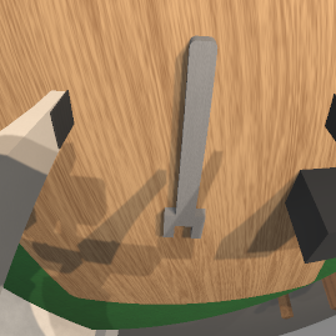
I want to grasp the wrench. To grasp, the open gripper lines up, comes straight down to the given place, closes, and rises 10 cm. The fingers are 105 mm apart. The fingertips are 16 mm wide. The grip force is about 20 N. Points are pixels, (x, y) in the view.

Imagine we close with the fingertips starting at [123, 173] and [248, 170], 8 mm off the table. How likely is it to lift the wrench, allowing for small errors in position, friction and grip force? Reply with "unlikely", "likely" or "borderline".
borderline
